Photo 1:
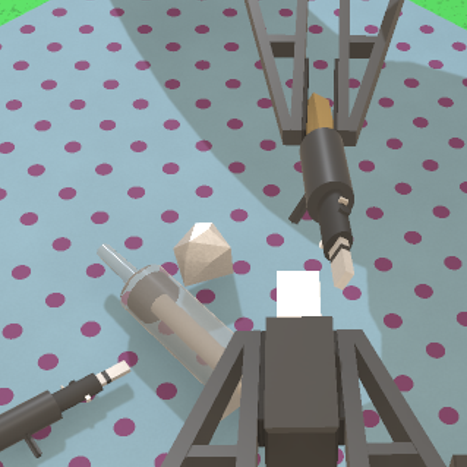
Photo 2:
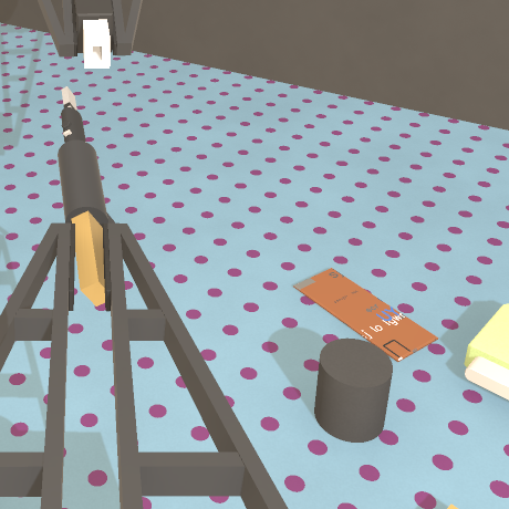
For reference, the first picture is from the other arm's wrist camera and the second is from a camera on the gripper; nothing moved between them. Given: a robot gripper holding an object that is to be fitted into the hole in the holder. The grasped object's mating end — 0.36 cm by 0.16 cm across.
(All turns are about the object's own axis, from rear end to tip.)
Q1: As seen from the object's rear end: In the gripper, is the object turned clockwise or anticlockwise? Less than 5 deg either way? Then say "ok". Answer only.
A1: Anticlockwise

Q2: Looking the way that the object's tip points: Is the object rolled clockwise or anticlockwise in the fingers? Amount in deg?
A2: 30 deg anticlockwise

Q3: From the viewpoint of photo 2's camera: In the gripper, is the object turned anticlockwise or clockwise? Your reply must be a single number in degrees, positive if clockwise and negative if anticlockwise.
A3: -30
